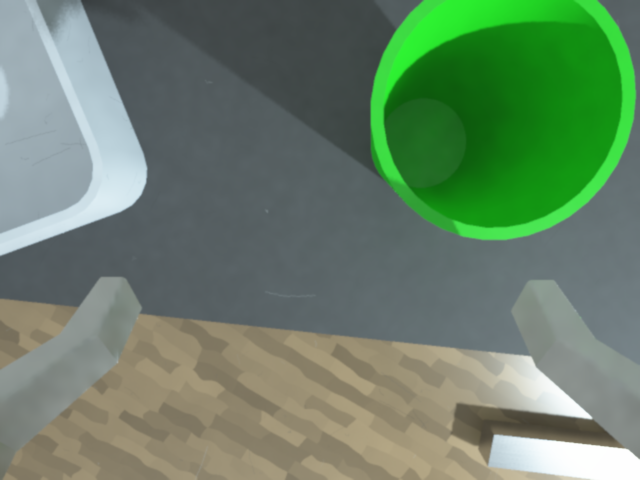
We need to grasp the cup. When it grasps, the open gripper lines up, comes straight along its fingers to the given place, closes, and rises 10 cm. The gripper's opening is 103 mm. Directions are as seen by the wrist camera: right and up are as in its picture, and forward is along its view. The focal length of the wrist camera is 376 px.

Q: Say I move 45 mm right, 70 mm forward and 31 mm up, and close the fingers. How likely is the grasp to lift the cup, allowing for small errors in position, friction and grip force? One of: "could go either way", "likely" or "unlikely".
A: unlikely

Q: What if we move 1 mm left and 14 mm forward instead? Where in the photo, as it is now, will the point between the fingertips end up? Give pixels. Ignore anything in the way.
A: (321, 288)

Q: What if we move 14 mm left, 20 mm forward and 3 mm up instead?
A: (282, 277)

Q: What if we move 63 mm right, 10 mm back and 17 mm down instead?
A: (584, 370)

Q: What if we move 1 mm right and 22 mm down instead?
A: (327, 377)

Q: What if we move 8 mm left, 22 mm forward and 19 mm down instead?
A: (300, 343)

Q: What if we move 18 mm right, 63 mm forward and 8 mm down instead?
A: (364, 293)

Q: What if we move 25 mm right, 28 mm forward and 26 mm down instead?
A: (396, 358)
